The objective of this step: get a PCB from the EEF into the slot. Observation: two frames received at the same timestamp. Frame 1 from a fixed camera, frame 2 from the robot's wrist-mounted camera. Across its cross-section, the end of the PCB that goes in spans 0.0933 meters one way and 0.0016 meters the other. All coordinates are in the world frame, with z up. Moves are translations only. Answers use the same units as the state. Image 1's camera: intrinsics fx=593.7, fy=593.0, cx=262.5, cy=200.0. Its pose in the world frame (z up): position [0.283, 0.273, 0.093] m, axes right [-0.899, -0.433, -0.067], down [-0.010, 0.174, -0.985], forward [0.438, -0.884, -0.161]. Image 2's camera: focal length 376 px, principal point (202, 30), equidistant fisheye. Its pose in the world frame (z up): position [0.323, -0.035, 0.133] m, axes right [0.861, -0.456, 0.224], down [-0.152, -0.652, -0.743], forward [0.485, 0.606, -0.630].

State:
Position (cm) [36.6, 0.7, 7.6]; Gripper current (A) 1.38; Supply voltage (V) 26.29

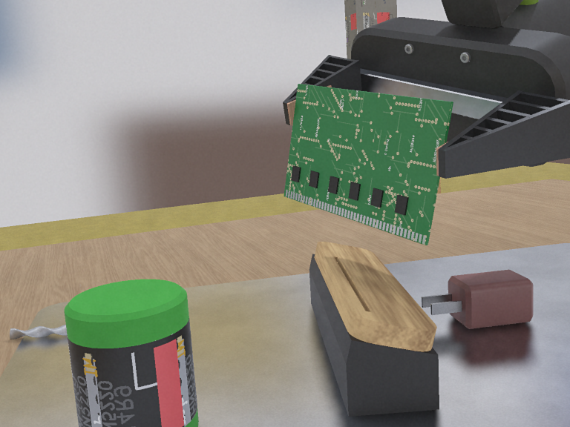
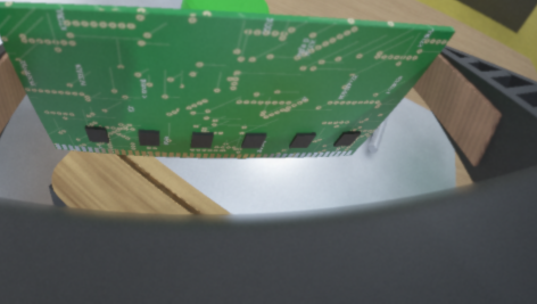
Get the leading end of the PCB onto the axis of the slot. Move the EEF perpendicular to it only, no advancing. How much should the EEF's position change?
[-0.4, -1.5, -0.3]
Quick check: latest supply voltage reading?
26.29 V
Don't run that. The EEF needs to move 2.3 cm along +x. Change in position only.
[2.3, 0.0, 0.0]
